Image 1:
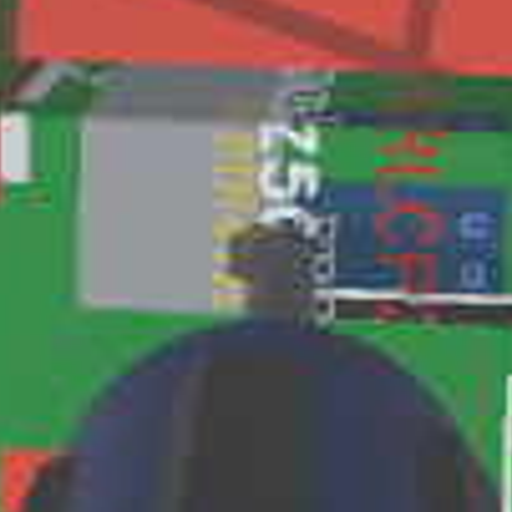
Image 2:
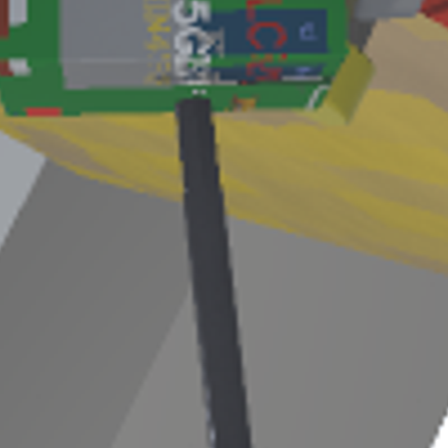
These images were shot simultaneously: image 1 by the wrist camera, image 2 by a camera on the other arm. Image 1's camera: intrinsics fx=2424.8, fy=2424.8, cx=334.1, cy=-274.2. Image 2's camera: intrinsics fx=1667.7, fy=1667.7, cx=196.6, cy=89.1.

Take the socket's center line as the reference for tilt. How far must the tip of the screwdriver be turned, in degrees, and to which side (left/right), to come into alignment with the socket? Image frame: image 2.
4 degrees, right
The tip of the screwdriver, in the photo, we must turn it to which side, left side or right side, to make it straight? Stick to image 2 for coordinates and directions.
right
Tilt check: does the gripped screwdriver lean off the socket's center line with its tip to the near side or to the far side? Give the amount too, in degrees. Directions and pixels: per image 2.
0°
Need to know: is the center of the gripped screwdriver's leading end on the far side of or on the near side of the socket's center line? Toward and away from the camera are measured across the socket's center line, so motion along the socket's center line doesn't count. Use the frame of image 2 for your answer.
near side
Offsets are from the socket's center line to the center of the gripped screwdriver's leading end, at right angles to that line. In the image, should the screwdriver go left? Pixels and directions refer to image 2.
Yes
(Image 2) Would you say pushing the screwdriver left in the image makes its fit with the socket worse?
No
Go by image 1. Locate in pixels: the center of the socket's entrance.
(258, 256)
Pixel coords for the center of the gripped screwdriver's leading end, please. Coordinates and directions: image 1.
(284, 254)
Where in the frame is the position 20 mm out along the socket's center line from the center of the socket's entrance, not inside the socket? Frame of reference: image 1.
(221, 358)
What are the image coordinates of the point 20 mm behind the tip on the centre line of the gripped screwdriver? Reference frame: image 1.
(277, 359)
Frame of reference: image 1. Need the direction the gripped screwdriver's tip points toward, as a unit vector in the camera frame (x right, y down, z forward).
[0.00, -0.08, 1.00]
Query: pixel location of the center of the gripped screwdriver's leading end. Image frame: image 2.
(192, 100)
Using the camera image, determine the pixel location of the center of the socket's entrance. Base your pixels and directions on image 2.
(173, 78)
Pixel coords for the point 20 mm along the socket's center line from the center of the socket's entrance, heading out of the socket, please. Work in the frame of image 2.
(179, 262)
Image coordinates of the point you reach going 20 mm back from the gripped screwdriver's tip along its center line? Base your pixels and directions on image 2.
(212, 286)
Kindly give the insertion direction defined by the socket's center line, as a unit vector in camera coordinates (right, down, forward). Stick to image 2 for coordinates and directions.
[-0.03, -0.98, 0.21]
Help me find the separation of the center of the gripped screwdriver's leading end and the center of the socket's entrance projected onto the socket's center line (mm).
3
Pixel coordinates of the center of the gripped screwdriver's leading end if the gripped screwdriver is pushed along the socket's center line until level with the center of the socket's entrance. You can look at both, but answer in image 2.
(191, 75)
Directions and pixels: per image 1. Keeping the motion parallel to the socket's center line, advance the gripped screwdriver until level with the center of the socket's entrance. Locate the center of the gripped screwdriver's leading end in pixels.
(288, 241)
